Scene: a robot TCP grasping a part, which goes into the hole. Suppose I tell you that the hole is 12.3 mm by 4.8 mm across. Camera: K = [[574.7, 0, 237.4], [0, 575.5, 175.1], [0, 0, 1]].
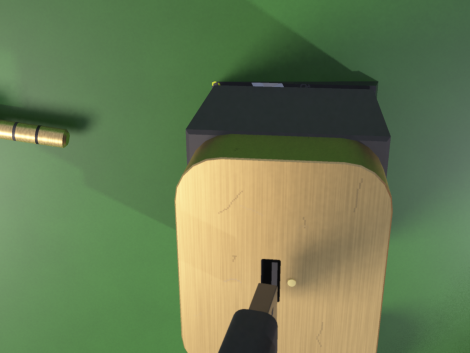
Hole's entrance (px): (270, 280)
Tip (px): (267, 304)
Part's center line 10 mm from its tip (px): (257, 333)
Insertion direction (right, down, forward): [0.12, -0.39, 0.91]
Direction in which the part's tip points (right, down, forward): [0.26, -0.44, 0.86]
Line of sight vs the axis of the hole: 33 deg
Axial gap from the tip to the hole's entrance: 8.7 mm
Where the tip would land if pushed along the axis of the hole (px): (270, 283)
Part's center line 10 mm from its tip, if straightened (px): (264, 331)

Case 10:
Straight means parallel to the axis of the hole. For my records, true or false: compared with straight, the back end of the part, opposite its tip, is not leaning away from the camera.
False

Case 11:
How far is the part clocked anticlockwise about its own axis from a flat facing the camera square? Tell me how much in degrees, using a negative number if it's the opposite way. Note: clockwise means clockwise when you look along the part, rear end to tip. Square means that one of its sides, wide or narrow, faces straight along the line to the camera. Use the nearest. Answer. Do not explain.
14

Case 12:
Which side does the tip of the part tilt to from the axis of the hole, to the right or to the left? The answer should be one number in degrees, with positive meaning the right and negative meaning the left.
8

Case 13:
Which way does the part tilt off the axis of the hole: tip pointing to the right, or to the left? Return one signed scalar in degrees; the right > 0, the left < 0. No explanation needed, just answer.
8

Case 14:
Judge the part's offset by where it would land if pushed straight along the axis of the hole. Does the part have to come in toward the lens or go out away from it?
in

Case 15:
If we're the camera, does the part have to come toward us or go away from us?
toward us
